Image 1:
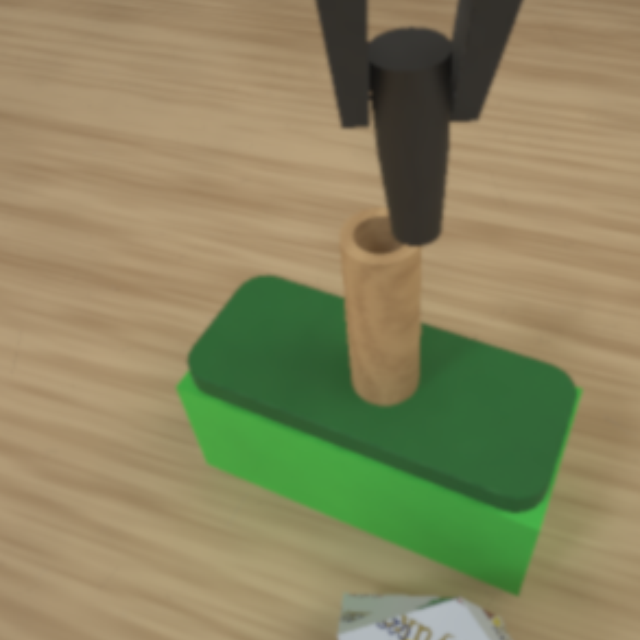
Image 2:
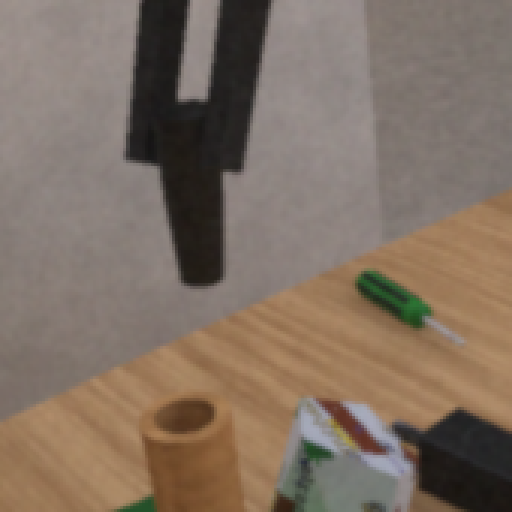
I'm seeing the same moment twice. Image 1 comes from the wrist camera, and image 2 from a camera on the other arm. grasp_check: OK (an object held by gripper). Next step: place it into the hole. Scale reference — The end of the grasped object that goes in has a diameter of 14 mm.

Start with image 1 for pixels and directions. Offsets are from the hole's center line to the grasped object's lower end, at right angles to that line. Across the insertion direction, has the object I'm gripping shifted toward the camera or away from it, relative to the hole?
It has shifted toward the camera.
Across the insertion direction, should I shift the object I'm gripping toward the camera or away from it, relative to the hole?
I should shift it away from the camera.
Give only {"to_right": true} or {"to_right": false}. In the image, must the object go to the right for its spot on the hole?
{"to_right": false}
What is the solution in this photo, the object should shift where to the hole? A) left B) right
A
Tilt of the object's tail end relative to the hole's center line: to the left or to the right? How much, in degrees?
left, 3°
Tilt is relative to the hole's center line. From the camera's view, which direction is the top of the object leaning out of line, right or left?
Left
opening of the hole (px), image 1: (380, 234)
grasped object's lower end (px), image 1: (416, 229)
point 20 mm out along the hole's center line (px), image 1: (378, 173)
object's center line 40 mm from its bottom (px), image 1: (409, 59)
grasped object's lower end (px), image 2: (202, 277)
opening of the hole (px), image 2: (184, 415)
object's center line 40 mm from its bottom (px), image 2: (184, 119)
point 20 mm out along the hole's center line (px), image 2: (172, 340)
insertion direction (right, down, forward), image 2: [0.14, 0.84, 0.52]
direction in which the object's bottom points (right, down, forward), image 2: [0.11, 0.83, 0.54]
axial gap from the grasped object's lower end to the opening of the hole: 23 mm
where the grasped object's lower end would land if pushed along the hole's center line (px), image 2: (214, 360)
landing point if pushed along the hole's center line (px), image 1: (415, 301)
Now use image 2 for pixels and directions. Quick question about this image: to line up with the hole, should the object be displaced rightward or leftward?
It should be displaced leftward.
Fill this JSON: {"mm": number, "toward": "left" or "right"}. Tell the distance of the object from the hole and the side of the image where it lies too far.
{"mm": 9, "toward": "right"}
